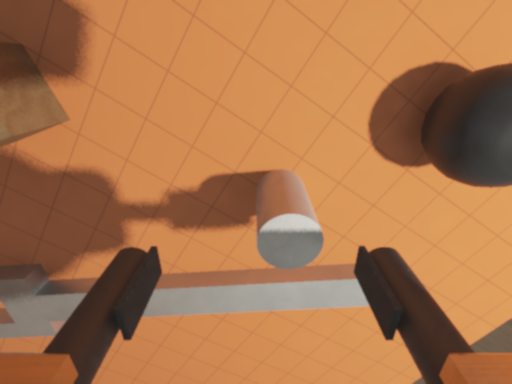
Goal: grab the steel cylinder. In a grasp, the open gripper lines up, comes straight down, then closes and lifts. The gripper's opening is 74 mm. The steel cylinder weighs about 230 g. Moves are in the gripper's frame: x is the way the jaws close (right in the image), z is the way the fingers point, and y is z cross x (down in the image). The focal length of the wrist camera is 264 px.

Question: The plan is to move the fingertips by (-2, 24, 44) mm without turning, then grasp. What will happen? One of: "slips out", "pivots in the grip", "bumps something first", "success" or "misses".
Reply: misses

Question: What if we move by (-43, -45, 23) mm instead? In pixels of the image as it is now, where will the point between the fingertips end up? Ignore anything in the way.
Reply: (147, 126)

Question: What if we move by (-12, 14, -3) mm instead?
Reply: (226, 292)

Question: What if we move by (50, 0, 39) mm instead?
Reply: (354, 208)
